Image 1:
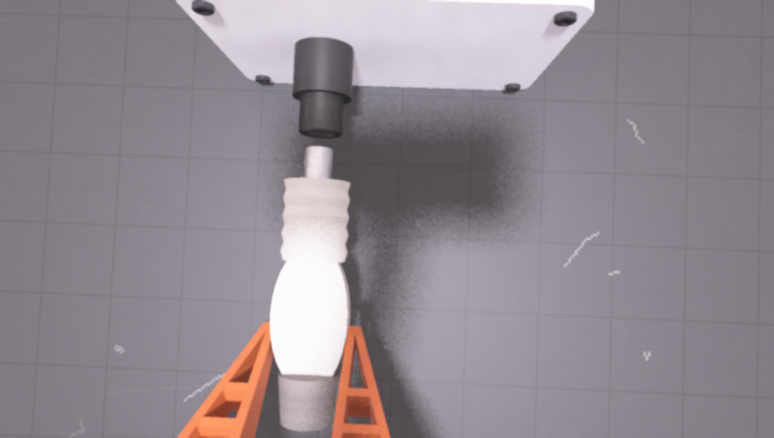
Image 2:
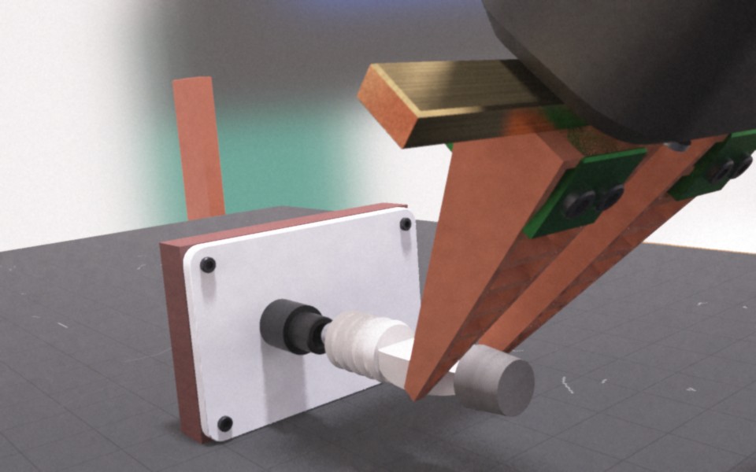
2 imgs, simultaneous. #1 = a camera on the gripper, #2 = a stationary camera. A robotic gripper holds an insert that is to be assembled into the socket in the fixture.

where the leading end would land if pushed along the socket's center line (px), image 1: [319, 133]
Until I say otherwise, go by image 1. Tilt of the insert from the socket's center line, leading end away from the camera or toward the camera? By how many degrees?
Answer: 0°
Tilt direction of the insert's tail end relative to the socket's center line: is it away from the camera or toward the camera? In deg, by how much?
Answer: 0°
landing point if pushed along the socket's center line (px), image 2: [322, 331]
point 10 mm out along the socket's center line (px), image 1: [318, 173]
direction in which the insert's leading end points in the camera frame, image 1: [0.04, -1.00, 0.04]
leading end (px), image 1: [319, 148]
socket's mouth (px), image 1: [320, 134]
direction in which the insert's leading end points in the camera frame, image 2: [-0.65, -0.08, 0.76]
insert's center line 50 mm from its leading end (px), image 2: [456, 370]
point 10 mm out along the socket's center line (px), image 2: [344, 342]
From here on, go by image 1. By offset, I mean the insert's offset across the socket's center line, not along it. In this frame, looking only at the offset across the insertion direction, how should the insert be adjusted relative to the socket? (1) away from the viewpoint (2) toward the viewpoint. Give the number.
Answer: 1
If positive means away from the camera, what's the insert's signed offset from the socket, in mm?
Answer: -1.2 mm
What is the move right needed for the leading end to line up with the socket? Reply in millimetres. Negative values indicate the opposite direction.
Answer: 0.2
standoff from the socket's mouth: 3.9 mm
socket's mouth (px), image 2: [322, 335]
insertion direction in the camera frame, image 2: [-0.65, -0.09, 0.76]
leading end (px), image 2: [330, 334]
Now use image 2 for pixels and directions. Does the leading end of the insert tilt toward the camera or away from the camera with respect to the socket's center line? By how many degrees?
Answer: 0°
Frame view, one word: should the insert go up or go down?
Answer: down
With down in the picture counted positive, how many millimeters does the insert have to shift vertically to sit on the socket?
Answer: 1.1 mm
